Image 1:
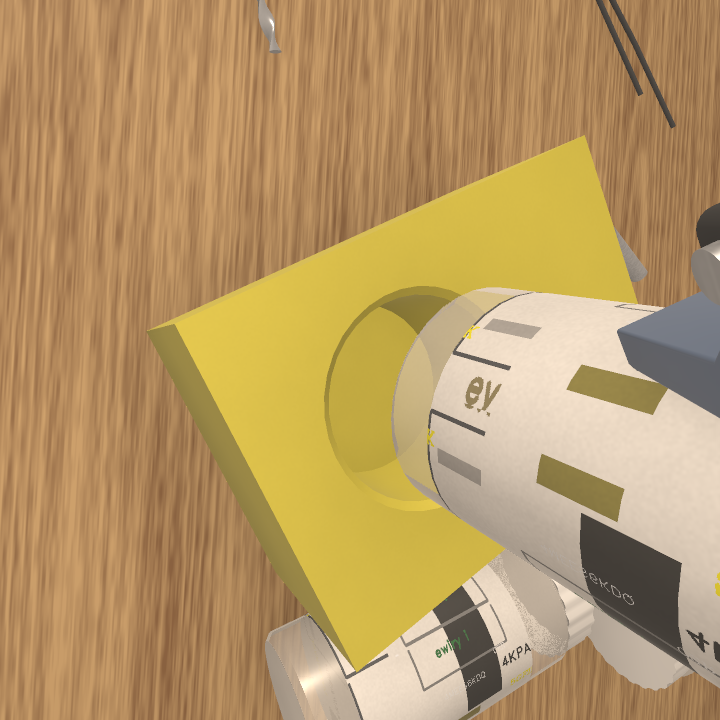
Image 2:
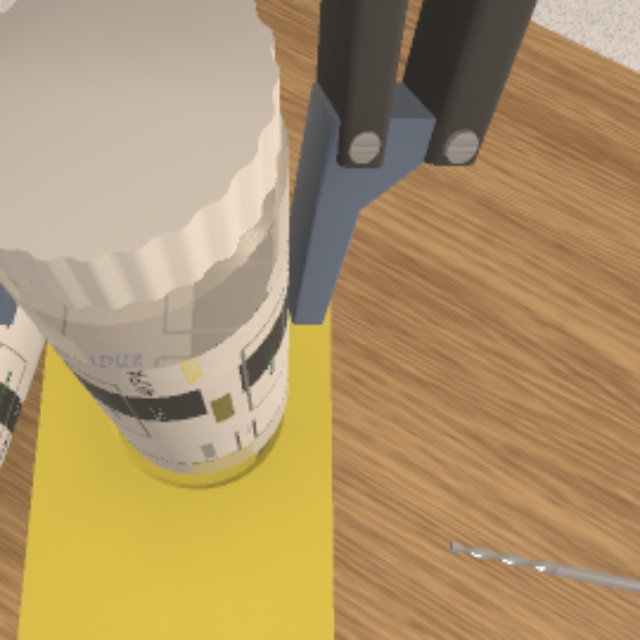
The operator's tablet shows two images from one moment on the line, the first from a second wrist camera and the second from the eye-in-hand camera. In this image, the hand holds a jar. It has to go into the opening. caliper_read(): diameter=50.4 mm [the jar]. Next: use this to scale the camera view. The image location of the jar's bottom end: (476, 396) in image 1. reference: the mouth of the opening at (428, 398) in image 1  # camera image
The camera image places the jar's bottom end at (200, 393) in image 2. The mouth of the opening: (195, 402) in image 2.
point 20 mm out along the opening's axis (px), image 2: (200, 377)

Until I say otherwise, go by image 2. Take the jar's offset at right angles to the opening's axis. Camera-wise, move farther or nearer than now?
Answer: Farther

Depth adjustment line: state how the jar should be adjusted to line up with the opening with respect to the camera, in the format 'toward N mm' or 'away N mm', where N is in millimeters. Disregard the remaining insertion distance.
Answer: away 3.2 mm

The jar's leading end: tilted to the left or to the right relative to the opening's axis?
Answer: right
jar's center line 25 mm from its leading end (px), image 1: (567, 430)
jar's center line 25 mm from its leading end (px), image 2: (187, 356)

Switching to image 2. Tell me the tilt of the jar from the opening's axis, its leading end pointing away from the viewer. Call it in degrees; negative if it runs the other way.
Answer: +2
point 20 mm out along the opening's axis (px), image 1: (478, 406)
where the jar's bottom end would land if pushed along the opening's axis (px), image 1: (437, 391)
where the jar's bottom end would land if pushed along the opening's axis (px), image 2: (196, 412)
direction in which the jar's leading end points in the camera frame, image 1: [-0.52, -0.20, 0.83]

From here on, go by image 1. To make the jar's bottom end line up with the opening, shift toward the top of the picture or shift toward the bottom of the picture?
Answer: down
